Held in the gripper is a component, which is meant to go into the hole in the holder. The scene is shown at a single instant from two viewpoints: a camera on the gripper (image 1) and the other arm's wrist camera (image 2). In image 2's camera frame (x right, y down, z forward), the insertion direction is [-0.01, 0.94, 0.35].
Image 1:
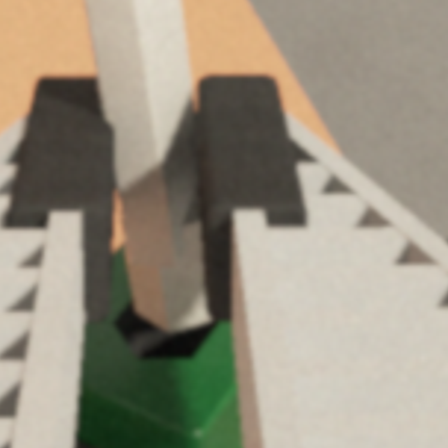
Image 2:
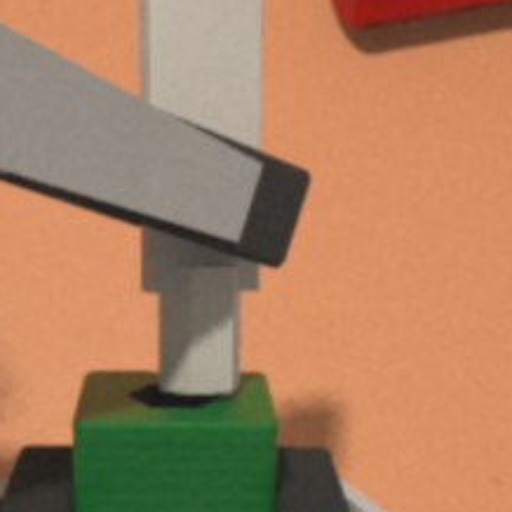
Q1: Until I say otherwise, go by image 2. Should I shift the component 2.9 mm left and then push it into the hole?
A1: Not yet. Swing the component's rear end 7° toward the camera, pivoting on its leading end. Turn it 17° clockwise, as seen from its rear end. Then make that move, and guide it straight in.
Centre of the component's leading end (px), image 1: (180, 300)
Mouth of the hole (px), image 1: (165, 323)
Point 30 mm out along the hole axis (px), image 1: (165, 113)
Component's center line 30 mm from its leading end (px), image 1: (146, 79)
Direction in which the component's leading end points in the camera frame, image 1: [0.10, 0.79, 0.61]
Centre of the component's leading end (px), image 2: (199, 388)
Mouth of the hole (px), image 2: (175, 395)
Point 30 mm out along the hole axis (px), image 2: (176, 131)
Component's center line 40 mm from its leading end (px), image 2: (200, 27)
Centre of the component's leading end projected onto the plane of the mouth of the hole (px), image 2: (199, 395)
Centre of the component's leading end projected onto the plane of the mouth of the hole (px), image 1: (180, 306)
